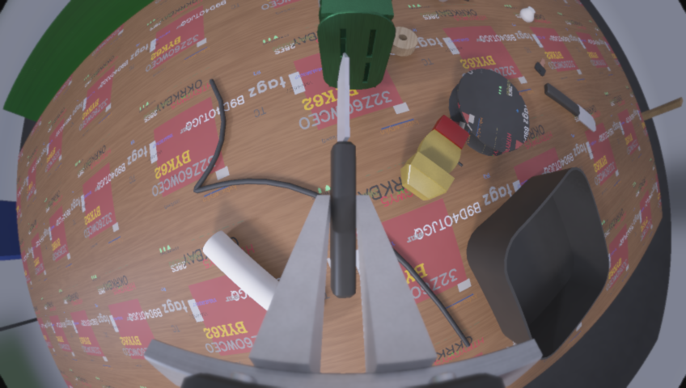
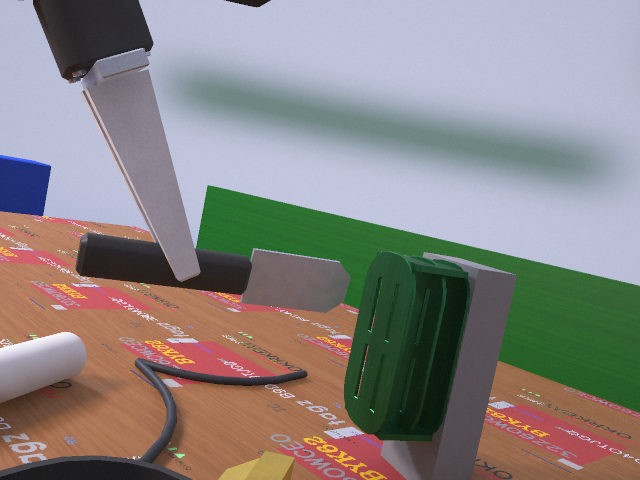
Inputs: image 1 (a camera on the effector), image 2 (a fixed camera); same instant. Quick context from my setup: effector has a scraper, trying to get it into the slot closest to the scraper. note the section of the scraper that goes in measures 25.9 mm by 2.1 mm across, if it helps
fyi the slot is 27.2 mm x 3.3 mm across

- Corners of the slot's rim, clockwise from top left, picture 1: [340, 29], [346, 29], [345, 56], [340, 56]
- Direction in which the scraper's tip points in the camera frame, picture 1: [0.00, -1.00, 0.08]

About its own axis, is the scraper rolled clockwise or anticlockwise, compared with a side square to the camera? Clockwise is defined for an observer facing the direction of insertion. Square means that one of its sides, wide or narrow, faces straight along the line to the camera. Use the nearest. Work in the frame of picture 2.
Clockwise
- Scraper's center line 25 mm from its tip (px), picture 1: [342, 97]
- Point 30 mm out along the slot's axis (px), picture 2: [320, 297]
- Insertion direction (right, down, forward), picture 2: [0.90, 0.15, 0.42]

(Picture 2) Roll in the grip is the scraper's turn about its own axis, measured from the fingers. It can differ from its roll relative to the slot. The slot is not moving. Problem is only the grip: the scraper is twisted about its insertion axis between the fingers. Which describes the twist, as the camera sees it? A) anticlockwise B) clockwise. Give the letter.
B

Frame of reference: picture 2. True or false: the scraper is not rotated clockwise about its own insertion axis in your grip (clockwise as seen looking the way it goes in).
False
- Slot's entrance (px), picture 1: [343, 43]
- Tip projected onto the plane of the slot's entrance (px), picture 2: [377, 293]
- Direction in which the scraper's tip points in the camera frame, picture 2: [0.90, 0.15, 0.42]
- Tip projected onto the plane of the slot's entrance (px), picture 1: [342, 38]

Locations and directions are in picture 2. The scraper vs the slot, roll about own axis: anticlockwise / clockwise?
Clockwise
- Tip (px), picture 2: [346, 289]
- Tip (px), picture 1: [342, 59]
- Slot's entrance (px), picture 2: [375, 304]
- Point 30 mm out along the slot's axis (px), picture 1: [343, 83]
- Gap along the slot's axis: 17.0 mm
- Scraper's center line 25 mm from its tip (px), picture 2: [299, 282]

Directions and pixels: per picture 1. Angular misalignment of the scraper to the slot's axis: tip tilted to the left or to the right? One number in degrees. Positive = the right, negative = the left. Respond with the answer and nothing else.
0

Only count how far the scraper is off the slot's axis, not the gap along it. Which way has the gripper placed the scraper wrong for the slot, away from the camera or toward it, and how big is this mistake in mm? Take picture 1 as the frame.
Toward the camera, 5.5 mm.
